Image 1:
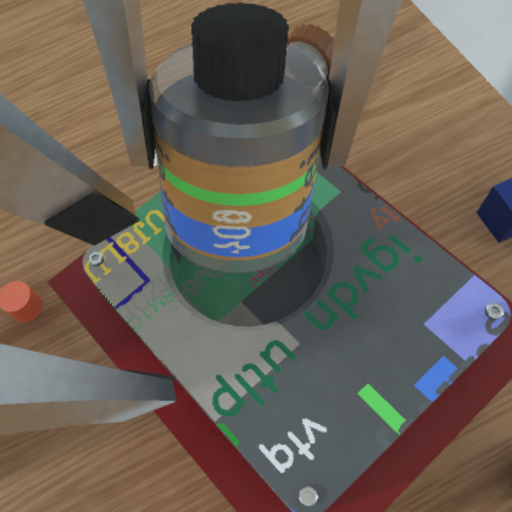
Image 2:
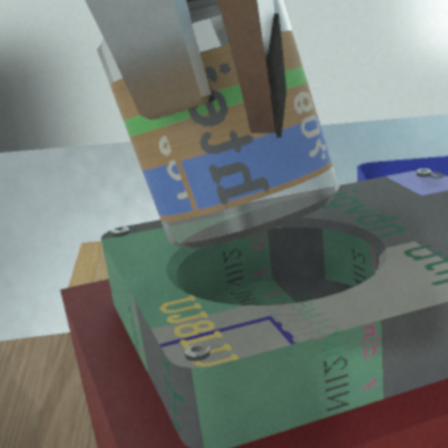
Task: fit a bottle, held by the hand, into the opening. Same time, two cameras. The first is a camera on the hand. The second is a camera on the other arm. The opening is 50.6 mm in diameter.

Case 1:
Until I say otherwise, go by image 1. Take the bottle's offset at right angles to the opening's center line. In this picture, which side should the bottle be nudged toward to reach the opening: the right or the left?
It should be nudged toward the right.
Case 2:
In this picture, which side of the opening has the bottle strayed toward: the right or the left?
It has strayed toward the left.
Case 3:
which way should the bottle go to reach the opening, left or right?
right
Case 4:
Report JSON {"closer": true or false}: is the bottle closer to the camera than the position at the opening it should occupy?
{"closer": false}
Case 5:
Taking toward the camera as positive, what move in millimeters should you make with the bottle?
3.7 mm
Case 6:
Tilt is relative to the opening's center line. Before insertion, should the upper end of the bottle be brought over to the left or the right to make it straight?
left
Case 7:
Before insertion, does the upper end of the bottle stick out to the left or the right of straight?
right
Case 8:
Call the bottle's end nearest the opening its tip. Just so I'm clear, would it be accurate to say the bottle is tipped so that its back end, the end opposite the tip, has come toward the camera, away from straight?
No
